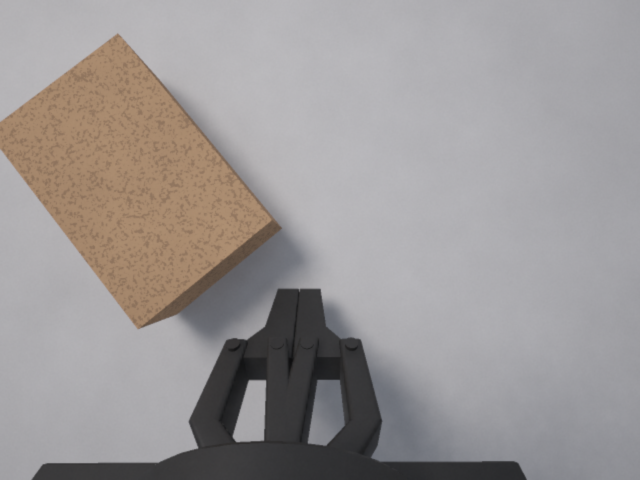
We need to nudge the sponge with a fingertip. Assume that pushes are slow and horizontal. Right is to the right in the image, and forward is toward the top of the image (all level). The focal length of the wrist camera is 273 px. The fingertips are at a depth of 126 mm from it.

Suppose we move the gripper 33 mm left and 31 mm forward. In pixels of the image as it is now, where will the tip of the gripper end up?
[229, 232]

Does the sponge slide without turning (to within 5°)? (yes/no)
yes

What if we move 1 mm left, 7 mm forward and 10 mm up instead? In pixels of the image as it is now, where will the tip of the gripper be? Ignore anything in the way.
[296, 284]

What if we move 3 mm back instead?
[299, 305]

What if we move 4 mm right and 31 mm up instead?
[303, 311]

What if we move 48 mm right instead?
[404, 299]

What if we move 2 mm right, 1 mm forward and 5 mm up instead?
[302, 298]
